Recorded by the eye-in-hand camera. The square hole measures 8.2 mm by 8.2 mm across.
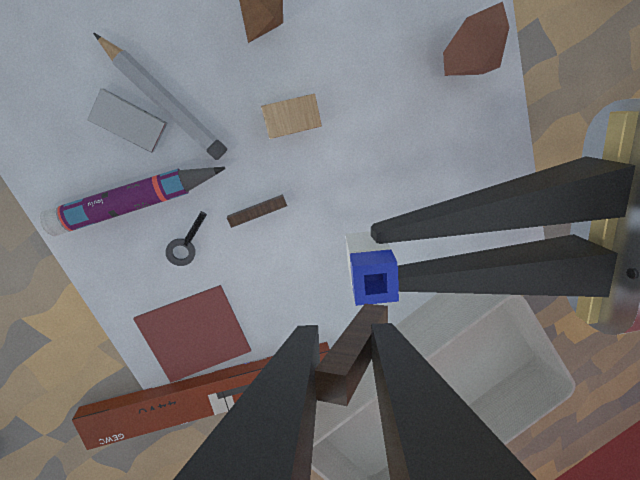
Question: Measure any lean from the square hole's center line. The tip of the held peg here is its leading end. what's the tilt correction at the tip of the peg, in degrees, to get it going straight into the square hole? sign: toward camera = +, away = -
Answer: +14.5°
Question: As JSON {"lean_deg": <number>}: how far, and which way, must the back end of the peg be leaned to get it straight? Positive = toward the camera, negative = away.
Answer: {"lean_deg": -14.5}
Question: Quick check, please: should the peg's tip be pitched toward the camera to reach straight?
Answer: Yes
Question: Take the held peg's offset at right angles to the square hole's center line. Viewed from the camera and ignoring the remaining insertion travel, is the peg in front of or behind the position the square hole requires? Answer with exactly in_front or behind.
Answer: in_front
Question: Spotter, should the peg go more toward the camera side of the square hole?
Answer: No
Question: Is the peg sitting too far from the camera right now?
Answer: No
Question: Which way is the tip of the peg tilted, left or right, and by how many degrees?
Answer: Right, 19.3 degrees
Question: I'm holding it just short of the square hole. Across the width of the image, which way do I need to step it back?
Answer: To the right.
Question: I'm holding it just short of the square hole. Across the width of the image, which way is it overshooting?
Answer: To the left.
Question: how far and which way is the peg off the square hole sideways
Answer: 2.8 mm left
